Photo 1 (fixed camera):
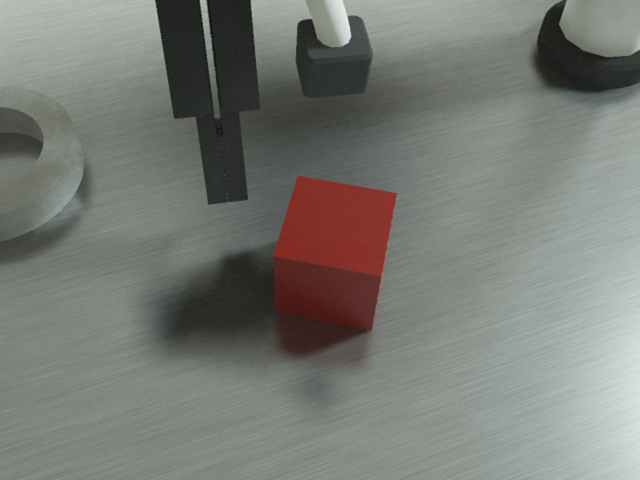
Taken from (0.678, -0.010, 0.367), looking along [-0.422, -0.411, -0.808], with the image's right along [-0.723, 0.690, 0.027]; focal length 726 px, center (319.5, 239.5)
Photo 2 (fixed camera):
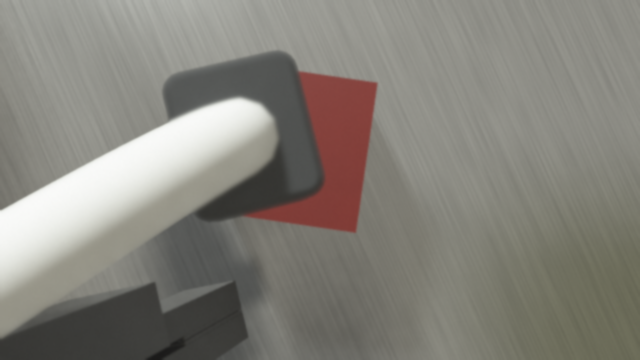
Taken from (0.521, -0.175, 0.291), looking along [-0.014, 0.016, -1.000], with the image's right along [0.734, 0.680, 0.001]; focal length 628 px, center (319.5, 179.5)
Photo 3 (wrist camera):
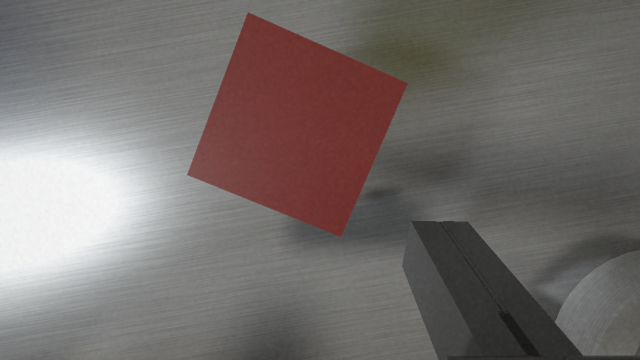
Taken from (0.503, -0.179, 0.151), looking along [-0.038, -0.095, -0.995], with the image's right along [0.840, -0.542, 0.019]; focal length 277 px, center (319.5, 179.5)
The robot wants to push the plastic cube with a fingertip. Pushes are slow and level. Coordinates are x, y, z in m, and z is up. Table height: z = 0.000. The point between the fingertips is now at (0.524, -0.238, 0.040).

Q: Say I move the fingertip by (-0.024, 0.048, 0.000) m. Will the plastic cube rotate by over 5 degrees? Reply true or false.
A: true
